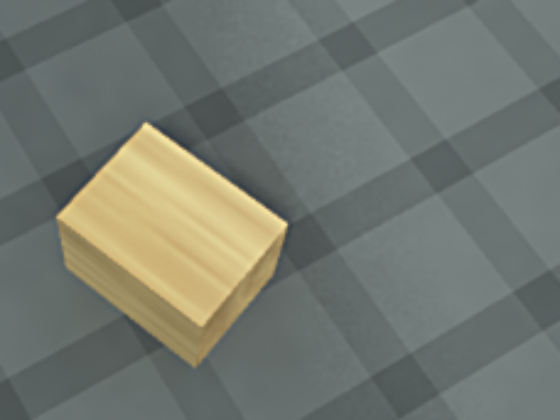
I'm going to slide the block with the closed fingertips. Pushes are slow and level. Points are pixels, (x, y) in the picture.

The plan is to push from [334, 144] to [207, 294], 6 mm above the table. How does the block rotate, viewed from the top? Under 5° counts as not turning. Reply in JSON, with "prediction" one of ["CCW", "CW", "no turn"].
{"prediction": "CW"}
